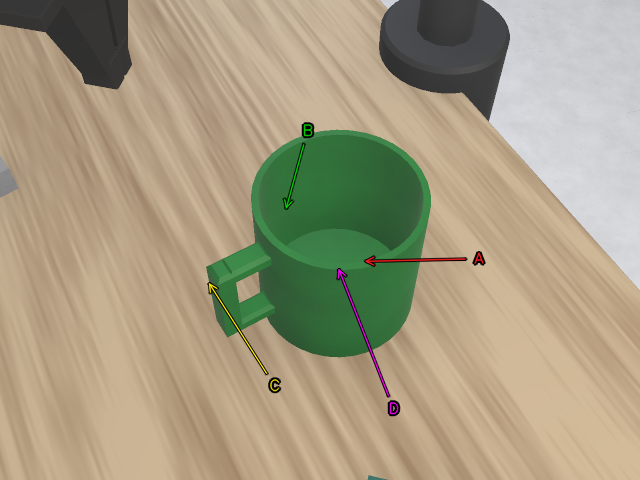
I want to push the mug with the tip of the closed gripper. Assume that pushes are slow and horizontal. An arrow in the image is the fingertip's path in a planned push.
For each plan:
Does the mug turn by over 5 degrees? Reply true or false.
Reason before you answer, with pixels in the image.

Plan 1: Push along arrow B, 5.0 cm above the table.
Center of mass: (328, 258)
Path: (303, 144) to (286, 207)
Looking along the push, its line passes 2.6 cm right of the center of mass.
Pushing on the right turns it counterclockwise.
Answer: true
